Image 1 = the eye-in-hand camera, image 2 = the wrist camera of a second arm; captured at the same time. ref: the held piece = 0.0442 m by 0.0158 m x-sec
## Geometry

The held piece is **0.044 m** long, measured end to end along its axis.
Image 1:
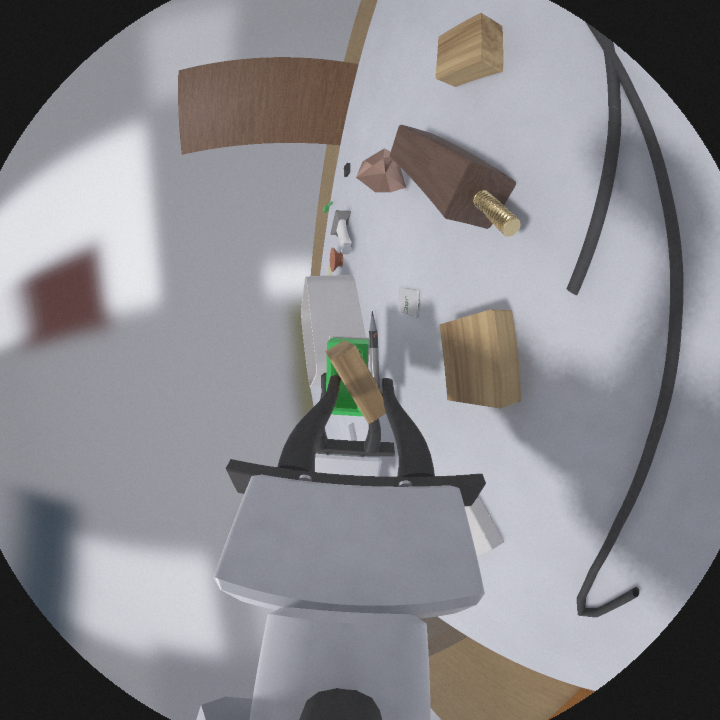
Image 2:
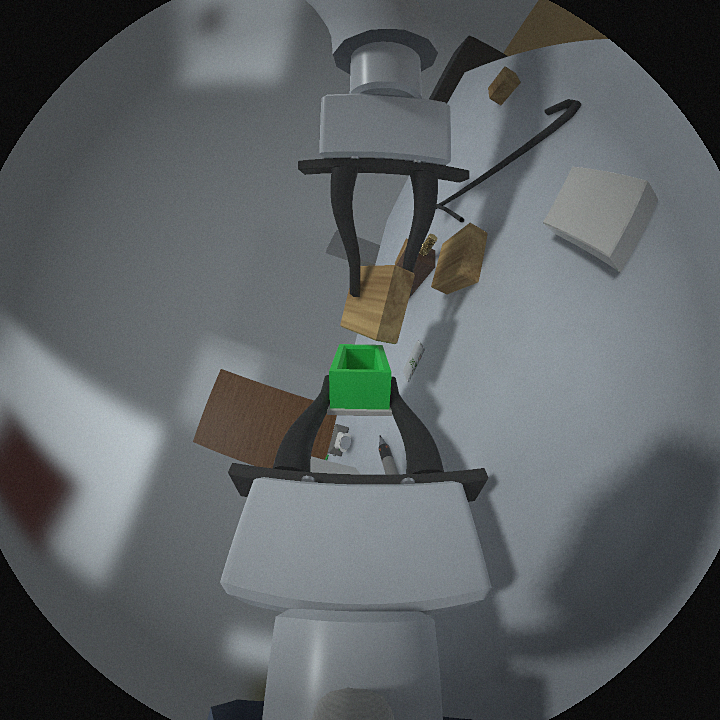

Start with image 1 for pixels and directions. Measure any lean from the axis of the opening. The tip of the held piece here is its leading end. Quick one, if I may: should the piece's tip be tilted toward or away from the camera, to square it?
Toward

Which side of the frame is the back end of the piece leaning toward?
Right

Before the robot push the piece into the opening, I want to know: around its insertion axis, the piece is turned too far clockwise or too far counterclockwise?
Too far counterclockwise

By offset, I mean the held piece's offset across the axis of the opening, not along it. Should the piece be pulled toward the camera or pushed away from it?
pushed

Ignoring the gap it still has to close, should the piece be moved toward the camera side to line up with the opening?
No

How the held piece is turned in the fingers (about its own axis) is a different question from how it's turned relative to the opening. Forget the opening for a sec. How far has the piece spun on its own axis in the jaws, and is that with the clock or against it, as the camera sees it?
32 degrees against the clock

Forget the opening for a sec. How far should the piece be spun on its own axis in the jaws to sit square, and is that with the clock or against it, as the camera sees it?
32 degrees with the clock

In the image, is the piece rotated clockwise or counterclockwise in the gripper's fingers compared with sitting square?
counterclockwise

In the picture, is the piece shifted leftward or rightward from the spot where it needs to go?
It's shifted rightward.

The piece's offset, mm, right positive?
1.2 mm
